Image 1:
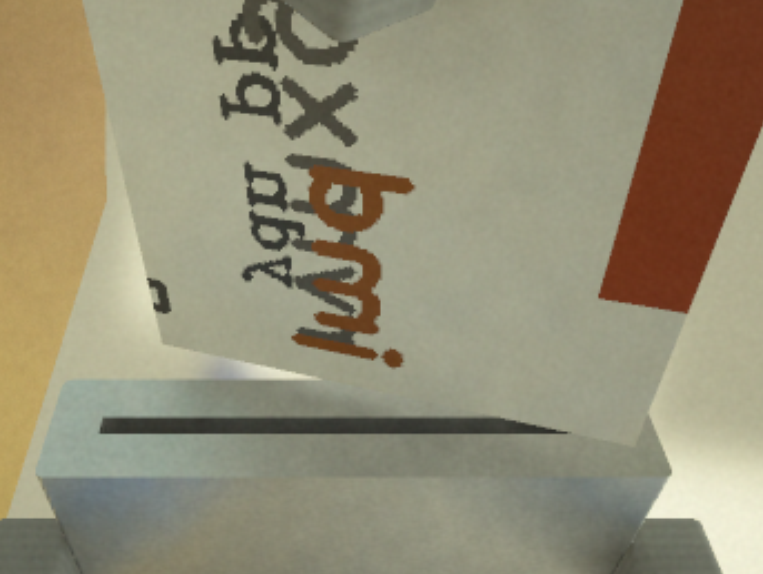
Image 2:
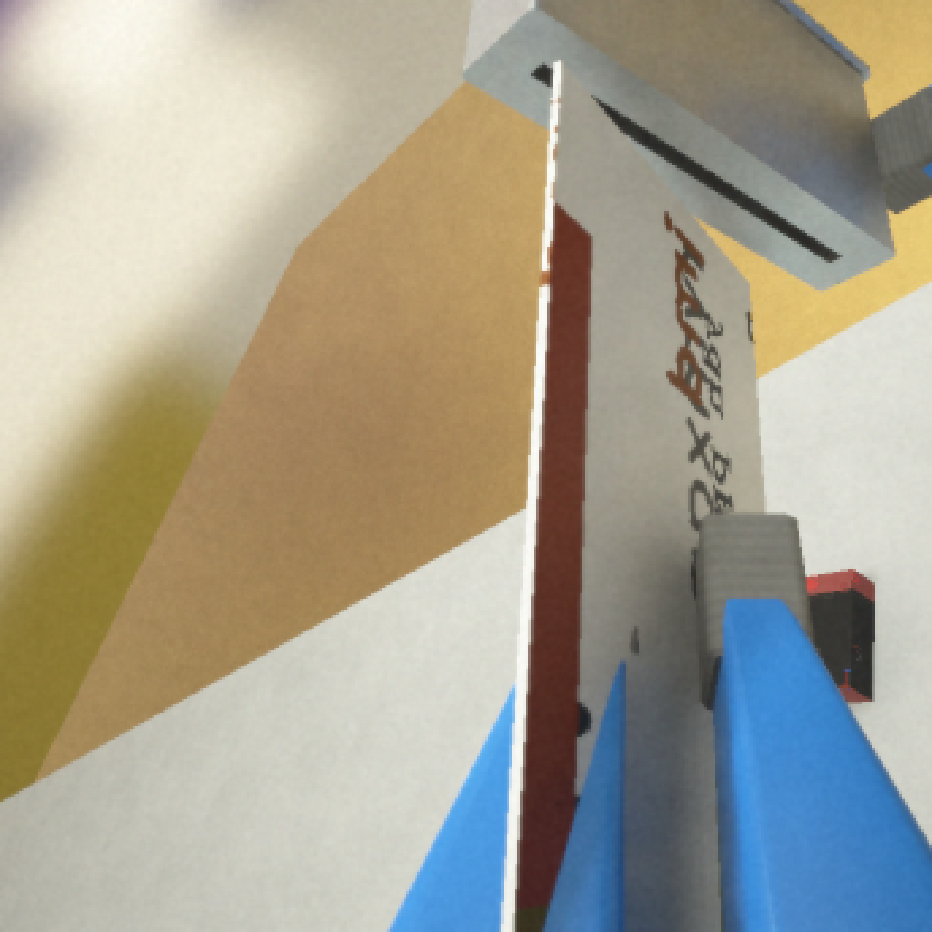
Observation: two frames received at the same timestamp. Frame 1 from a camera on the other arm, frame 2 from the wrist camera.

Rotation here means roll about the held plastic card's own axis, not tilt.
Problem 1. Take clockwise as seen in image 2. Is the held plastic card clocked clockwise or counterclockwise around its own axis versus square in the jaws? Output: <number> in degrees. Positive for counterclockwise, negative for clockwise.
28

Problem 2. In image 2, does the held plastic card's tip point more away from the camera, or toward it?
away

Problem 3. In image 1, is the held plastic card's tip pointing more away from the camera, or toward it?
away

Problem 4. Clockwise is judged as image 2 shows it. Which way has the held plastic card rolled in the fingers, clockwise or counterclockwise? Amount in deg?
28° counterclockwise

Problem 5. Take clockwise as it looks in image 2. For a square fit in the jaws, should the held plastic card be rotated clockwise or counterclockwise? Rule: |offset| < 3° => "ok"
clockwise

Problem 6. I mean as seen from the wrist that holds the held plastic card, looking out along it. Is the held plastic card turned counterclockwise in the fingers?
yes
